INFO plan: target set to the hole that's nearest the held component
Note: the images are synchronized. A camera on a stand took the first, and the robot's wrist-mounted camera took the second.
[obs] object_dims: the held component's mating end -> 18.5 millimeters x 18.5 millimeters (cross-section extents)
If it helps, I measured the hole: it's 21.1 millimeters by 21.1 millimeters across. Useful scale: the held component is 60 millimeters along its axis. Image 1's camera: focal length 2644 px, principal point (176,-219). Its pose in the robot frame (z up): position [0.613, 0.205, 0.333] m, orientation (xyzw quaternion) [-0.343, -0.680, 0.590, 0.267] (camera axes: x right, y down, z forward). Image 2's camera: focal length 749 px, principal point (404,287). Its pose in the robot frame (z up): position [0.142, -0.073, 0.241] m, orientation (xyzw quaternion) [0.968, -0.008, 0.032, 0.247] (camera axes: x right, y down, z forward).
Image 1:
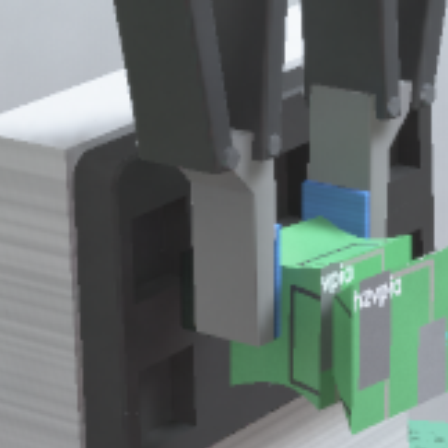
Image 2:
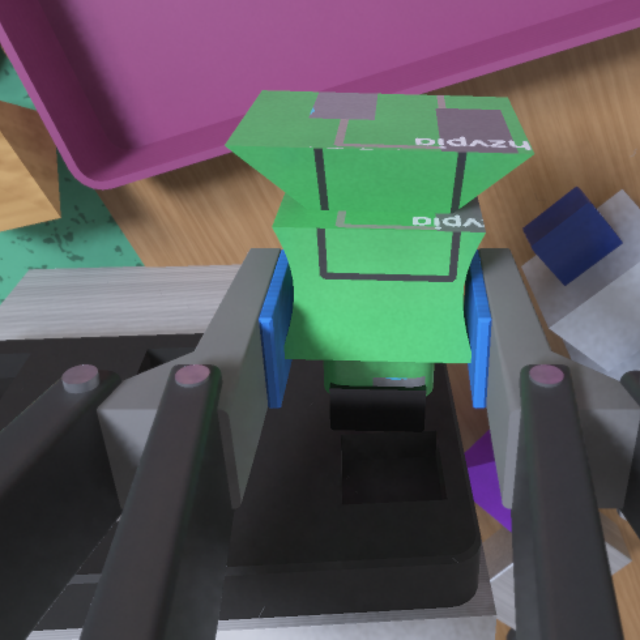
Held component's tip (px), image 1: (205,280)
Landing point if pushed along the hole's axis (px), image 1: (167,271)
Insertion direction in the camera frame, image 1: [-0.78, -0.07, 0.62]
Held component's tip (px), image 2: (378,403)

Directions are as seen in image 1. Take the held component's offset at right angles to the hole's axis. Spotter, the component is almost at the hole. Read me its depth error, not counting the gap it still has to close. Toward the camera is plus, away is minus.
-5 mm

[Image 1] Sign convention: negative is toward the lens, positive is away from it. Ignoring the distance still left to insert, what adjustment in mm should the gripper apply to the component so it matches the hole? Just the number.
-5
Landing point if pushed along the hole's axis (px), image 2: (379,446)

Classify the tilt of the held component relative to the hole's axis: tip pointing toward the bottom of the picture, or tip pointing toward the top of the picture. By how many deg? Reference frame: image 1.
Up, 0.8°

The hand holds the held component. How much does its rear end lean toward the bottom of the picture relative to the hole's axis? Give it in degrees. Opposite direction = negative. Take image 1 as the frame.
0.8
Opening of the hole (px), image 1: (161,249)
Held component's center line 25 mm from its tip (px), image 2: (380,299)
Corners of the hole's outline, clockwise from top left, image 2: (341,434), (436,430), (447,499), (340,504)
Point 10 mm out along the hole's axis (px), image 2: (390,427)

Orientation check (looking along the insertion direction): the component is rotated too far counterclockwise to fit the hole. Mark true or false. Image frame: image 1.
False

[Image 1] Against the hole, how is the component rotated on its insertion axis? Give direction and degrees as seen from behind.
Clockwise 3.8°
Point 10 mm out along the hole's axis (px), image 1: (193,257)
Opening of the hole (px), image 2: (391,465)
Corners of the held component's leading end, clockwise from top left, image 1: (181,252), (228,236), (228,307), (181,325)
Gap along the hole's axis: 11 mm
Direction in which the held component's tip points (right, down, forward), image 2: [-0.03, 0.88, 0.48]

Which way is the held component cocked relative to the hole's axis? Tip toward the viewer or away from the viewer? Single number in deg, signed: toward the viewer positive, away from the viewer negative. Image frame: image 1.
-1.5

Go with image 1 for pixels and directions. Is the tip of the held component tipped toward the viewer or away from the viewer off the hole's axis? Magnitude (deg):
Away, 1.5°
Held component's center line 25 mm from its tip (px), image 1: (288,301)
